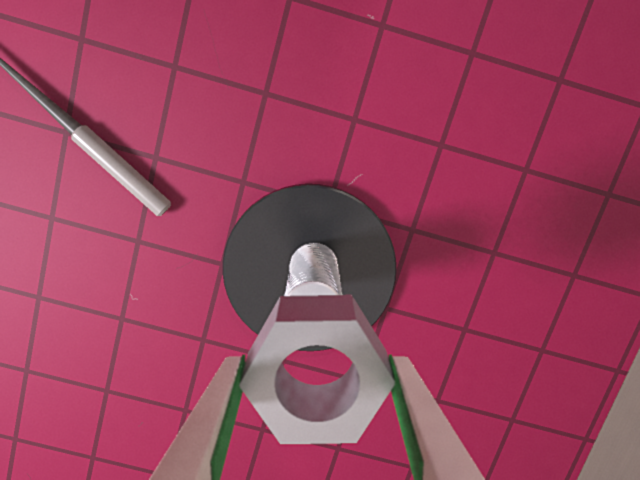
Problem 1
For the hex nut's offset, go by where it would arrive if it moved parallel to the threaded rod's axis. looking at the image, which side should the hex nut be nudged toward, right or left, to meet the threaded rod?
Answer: left
